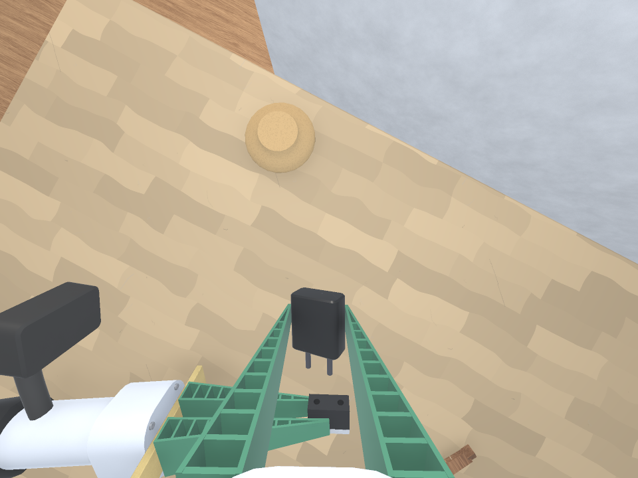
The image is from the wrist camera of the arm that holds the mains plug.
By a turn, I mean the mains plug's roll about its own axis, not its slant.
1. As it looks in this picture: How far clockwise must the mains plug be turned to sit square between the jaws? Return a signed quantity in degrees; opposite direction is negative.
-27

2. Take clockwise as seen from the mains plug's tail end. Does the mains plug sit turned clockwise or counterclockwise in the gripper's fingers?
Clockwise

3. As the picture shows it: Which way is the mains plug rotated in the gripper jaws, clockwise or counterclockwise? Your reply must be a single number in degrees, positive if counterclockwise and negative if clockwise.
-27
